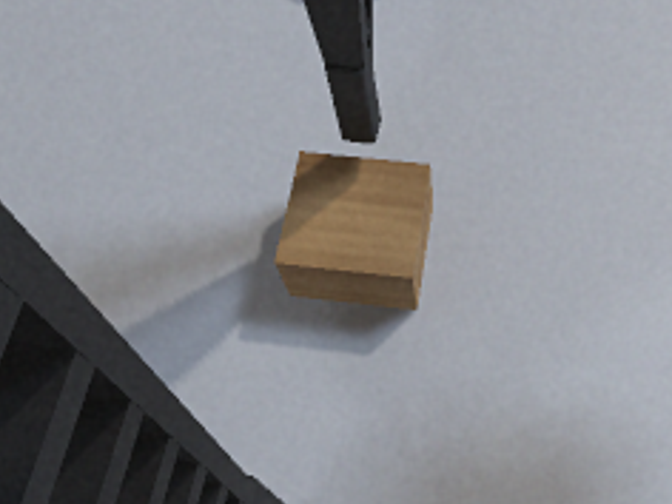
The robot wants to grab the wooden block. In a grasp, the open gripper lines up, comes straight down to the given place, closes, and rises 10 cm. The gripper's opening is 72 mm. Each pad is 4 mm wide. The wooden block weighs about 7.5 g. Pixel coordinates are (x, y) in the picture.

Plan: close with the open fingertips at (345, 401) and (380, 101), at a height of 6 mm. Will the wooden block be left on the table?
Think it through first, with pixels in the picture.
Way in: clear.
The fingers overlap it by 11 mm from their tips.
Width at the pads: 26 mm
Once gripped, the pads press on it head-on.
Weight: about 7.5 g
Center of mass: (359, 231), 1 mm horizontally from the middle of where it's gripped
The pads can hold that.
Answer: No
